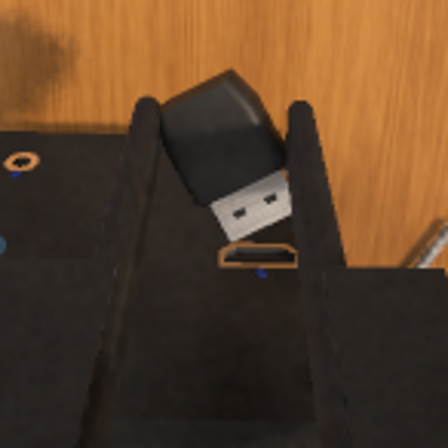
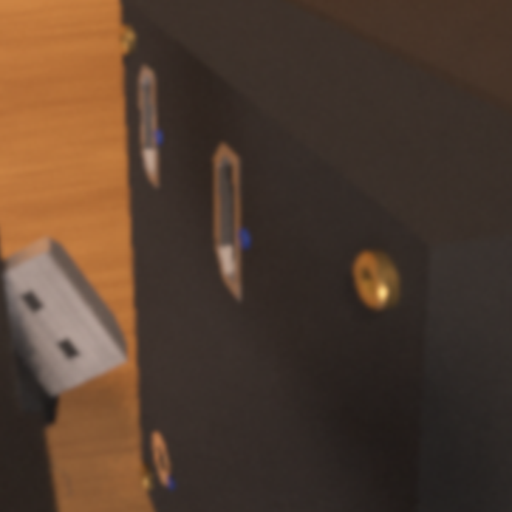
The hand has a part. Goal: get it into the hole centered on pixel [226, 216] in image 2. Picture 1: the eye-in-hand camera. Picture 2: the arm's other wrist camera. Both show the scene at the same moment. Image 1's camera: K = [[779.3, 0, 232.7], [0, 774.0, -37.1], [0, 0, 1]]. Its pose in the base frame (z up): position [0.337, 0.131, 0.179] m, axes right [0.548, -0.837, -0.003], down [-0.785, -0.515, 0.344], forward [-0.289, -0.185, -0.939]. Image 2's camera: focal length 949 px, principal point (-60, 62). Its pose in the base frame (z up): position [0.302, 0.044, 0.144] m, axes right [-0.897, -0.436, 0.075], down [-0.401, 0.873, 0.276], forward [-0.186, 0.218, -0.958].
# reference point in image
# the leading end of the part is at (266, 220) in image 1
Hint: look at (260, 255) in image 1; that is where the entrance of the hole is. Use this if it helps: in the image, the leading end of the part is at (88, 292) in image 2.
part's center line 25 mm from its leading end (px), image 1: (200, 101)
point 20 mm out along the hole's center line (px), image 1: (264, 171)
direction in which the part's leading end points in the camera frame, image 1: [0.47, 0.88, 0.08]
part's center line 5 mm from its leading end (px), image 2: (45, 314)
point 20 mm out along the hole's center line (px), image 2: (44, 239)
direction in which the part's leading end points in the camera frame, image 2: [0.80, -0.51, -0.31]
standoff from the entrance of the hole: 17.9 mm
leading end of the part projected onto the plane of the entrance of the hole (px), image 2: (271, 268)
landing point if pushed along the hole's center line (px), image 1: (262, 299)
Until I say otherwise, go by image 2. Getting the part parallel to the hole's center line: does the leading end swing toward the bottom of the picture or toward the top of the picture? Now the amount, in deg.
down, 19°
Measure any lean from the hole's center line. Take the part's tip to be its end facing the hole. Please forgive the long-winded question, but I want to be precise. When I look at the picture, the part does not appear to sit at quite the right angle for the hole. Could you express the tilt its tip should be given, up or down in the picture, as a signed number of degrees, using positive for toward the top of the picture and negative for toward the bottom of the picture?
-19°
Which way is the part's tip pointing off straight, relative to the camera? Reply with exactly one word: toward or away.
toward
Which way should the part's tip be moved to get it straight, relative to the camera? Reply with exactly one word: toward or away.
away
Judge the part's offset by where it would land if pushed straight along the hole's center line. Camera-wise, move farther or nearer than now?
Farther
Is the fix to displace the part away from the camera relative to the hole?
Yes
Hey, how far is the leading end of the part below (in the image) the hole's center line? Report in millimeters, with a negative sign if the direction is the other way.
+5.7
